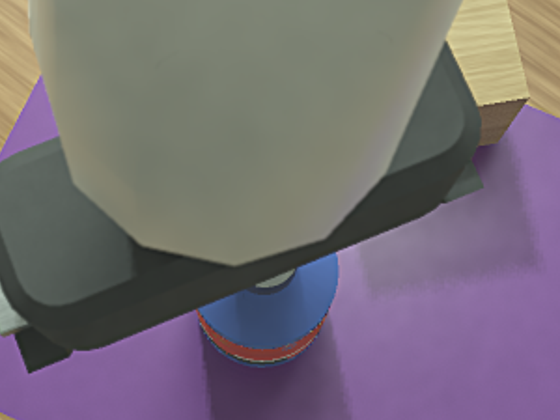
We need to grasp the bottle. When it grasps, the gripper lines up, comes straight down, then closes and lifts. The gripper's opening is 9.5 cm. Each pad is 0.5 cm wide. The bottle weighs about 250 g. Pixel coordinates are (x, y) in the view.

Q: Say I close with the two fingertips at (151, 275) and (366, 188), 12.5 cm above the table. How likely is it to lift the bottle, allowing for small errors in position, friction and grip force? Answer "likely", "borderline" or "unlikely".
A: borderline
